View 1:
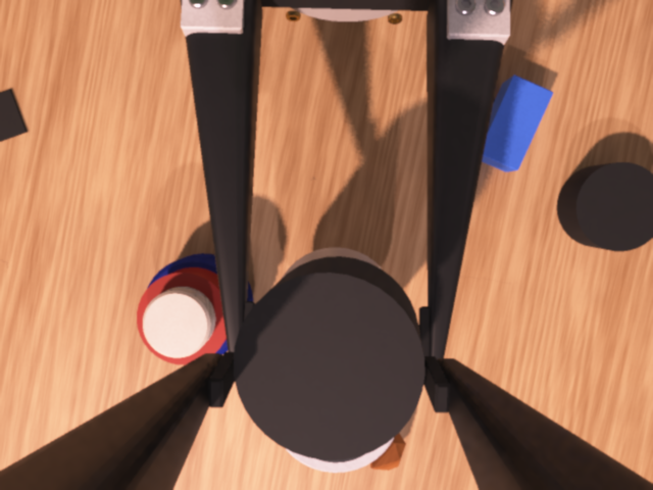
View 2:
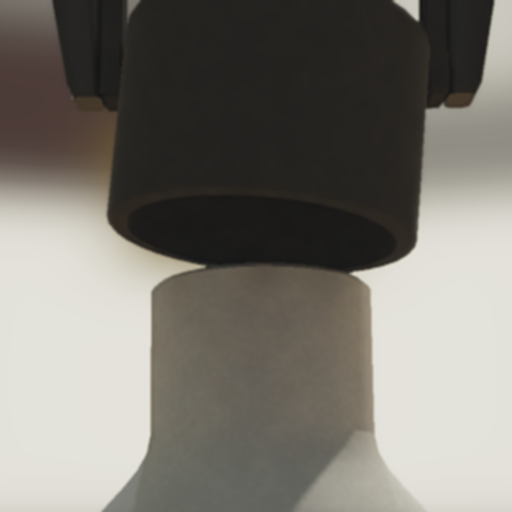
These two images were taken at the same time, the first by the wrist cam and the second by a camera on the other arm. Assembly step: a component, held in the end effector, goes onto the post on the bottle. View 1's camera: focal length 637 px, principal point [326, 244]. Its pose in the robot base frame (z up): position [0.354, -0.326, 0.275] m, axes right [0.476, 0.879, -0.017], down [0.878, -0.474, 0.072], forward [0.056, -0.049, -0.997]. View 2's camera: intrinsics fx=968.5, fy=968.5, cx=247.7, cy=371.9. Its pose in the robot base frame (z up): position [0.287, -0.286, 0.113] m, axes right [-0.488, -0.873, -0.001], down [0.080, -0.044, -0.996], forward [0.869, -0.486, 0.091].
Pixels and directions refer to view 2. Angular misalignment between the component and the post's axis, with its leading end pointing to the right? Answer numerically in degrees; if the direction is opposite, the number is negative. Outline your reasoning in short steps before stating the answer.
Leading end at [261, 238]
20 mm back along its center line: [275, 71]
If it were straight, that would be at [259, 72]
The difference has a component of 15.8 px to the right
At about 8.57 px/mm, that's 15.8 / 8.57 = 1.8 mm
Its back end leans asin(1.8 / 20) = 5° that way, so its leading end points to the left
Answer: -5
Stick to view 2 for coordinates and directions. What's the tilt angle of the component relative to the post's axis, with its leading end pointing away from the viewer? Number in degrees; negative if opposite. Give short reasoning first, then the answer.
Leading end at [261, 238]
20 mm back along its center line: [275, 71]
If it were straight, that would be at [259, 72]
The difference has a component of 1.3 px toward the viewer
At about 3.92 px/mm, that's 1.3 / 3.92 = 0.3 mm
Its back end leans asin(0.3 / 20) = 1° that way, so its leading end points away from the viewer
Answer: 1
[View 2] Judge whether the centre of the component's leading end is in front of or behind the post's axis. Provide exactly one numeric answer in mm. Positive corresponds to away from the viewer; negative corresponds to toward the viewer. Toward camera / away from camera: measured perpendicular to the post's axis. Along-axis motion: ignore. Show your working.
View 2: leading end at [261, 238], post at [260, 290]
View 1: leading end at [338, 336], post at [335, 412]
Let g be the gap along the axis, d the offset away from view 2's camera, and s the offset to the right in view 2
s ≈ 0.1 mm
In view 2 it looks 5.9 mm out along the axis: 0.97 g - 0.23 d = 5.9
In view 1 it looks -16.0 mm out along the axis: 0.38 g + 0.92 d - 0.04 s = -16.0
Solving: g = 1.8 mm, d = -18.1 mm
Answer: -18.1
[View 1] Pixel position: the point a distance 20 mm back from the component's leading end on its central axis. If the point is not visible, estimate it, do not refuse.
[328, 363]
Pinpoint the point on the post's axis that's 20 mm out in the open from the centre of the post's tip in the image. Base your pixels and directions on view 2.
[259, 146]
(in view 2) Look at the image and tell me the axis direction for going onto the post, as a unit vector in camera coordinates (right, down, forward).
[0.01, 0.99, -0.15]
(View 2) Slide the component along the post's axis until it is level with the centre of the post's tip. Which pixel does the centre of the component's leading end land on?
[261, 253]
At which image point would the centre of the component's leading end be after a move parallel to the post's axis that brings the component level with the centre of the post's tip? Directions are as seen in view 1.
[337, 334]
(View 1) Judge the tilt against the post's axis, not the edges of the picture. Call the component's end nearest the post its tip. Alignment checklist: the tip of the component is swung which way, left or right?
right
